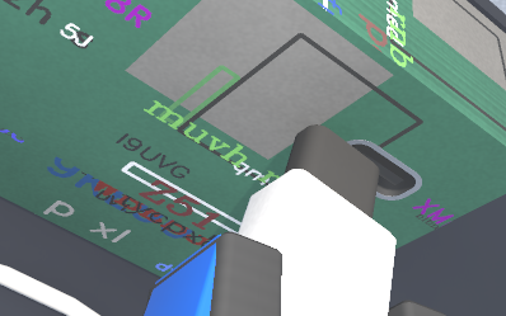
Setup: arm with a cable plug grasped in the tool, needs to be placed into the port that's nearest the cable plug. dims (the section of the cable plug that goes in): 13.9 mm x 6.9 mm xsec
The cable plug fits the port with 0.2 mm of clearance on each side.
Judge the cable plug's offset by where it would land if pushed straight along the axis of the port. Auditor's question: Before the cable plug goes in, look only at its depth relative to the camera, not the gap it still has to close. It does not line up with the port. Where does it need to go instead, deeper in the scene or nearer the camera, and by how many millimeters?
Deeper in the scene, 6 mm

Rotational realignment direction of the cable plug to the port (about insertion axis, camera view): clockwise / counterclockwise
clockwise

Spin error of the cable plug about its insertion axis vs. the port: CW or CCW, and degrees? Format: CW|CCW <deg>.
CCW 2

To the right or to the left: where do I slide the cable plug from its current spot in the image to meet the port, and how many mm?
To the right, 6 mm

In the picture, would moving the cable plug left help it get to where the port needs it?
No

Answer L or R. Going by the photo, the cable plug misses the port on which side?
L

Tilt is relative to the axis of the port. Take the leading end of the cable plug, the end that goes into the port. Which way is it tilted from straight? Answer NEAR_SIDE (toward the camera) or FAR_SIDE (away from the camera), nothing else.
FAR_SIDE

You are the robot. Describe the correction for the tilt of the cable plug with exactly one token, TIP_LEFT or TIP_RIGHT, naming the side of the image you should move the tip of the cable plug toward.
TIP_LEFT

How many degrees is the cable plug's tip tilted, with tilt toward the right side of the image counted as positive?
7°
